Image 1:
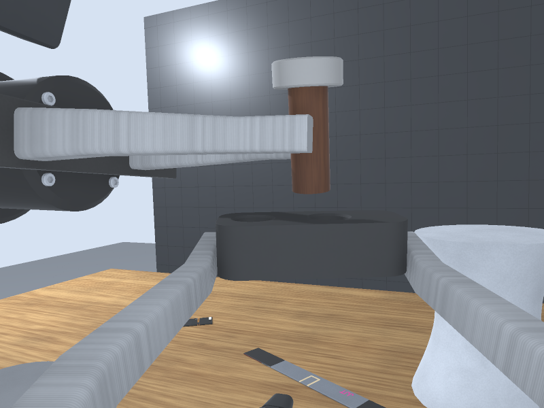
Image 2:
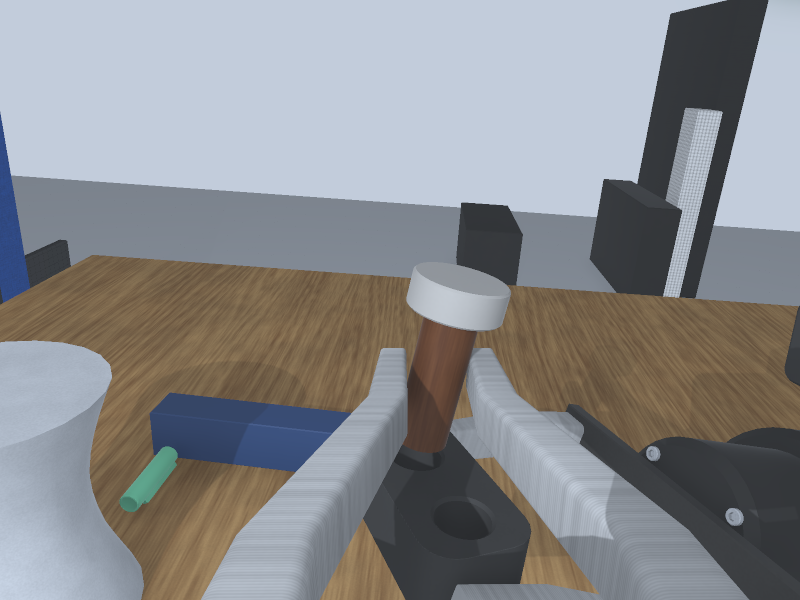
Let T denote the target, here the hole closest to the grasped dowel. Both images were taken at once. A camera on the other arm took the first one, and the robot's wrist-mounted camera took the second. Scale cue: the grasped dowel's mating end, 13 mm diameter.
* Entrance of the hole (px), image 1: [329, 216]
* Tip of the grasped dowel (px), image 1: [311, 190]
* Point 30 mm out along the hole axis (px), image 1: [329, 126]
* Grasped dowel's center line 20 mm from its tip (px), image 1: [309, 130]
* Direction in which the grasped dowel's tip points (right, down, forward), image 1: [0.05, 0.97, 0.23]
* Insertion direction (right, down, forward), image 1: [0.01, 0.99, 0.13]
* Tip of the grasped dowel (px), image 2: [420, 437]
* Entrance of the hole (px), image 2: [416, 453]
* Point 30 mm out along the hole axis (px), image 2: [431, 348]
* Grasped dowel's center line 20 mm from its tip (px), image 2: [439, 365]
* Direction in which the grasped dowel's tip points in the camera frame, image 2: [-0.22, 0.92, 0.31]
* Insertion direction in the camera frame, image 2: [-0.11, 0.94, 0.32]
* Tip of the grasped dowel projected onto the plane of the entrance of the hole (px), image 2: [416, 468]
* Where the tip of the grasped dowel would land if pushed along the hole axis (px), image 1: [311, 215]
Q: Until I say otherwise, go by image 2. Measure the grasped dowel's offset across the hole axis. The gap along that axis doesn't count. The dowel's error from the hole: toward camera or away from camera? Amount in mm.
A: Toward camera, 6.3 mm.
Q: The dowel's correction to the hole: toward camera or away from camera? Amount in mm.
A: Away from camera, 6.3 mm.
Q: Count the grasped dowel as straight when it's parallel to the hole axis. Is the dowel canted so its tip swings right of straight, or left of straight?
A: Left
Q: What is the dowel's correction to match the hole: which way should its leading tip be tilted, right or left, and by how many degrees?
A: Right, 6 degrees
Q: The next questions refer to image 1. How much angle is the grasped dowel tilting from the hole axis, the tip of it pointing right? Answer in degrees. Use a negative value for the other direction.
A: 1
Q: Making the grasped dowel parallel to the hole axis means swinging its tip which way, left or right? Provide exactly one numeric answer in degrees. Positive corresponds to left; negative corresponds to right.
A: 1
